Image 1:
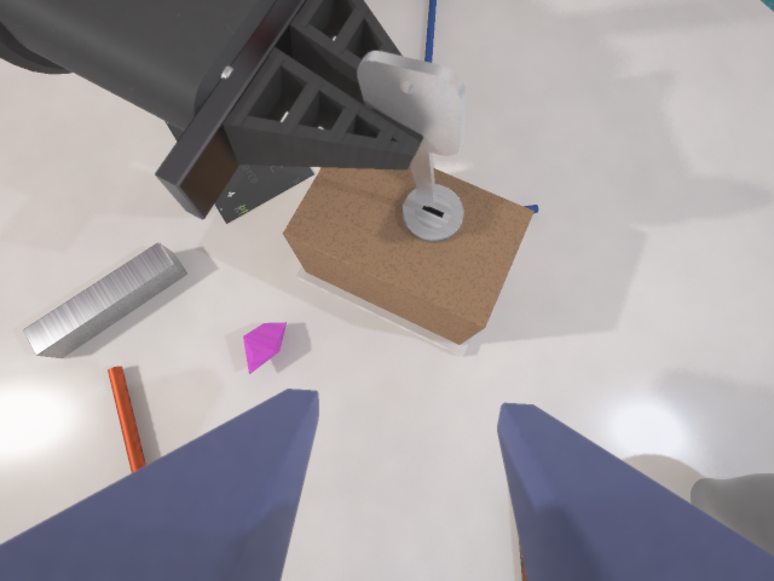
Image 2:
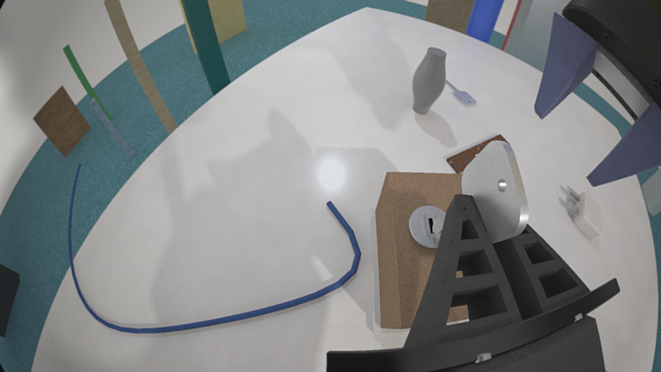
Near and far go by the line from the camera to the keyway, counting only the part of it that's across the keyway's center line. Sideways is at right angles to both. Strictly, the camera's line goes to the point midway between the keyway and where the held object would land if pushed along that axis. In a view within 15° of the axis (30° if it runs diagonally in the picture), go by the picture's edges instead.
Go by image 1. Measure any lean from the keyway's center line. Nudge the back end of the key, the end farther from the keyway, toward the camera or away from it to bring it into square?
Toward the camera
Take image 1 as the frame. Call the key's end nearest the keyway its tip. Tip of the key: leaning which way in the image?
Right
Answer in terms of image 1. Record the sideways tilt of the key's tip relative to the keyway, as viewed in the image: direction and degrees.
Right, 11°
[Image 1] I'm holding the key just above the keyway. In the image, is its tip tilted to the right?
Yes
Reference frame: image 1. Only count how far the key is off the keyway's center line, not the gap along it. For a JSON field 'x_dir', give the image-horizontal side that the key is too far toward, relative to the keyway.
left
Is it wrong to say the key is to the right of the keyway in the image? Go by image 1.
Yes
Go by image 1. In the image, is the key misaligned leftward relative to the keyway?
Yes
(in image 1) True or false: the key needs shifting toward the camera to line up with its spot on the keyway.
True
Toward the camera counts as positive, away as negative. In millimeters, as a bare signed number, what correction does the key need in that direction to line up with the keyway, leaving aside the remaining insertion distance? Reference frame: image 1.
0.8
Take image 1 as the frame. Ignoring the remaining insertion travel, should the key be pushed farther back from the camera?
No.
